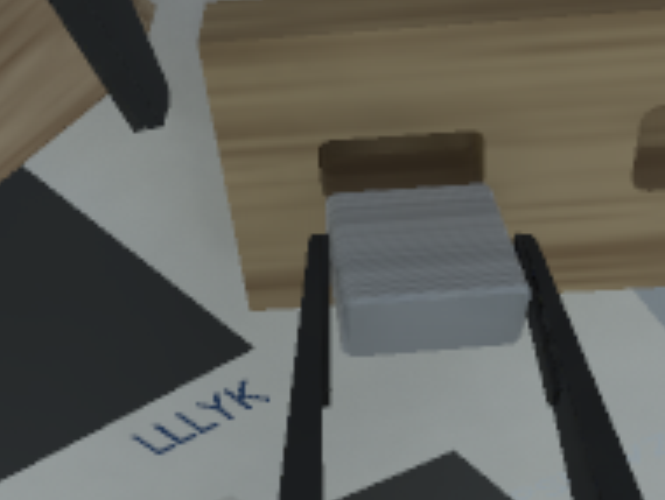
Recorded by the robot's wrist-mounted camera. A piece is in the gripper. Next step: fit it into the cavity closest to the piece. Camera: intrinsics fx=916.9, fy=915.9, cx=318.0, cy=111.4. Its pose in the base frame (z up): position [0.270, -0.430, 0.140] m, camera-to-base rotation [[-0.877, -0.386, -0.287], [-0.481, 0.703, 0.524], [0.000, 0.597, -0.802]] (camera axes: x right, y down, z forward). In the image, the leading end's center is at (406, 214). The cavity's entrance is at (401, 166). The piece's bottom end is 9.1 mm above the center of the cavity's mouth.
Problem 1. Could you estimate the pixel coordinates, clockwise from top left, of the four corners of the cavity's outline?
(316, 141), (485, 129), (483, 190), (323, 201)

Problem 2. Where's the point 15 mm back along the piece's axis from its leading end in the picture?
(423, 277)

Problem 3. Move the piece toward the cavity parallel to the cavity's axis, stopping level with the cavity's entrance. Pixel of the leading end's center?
(402, 179)

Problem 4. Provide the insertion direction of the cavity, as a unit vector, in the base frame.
[0.00, 0.00, -1.00]

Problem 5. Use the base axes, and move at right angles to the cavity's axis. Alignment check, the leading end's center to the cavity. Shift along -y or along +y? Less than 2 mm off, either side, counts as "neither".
-y

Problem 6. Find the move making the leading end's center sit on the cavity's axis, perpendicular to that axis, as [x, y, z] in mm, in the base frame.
[1.8, -2.6, 0.0]

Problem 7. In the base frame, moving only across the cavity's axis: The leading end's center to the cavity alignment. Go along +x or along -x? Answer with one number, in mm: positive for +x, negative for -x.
2

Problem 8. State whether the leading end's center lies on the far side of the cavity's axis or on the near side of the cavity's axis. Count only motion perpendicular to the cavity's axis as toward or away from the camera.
far side

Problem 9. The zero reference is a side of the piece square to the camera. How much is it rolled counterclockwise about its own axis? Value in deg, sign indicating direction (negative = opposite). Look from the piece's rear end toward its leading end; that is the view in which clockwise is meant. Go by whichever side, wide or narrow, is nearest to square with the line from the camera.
-14

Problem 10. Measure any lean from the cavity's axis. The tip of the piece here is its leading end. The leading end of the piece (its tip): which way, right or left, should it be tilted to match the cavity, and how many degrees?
Right, 6°

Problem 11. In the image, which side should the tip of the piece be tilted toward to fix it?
Right

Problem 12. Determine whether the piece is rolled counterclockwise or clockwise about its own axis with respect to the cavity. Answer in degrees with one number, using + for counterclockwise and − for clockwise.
-5

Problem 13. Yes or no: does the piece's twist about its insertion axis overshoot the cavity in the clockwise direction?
Yes

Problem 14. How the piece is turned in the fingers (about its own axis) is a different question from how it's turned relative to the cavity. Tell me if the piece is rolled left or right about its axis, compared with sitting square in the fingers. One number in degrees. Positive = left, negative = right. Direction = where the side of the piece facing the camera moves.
0
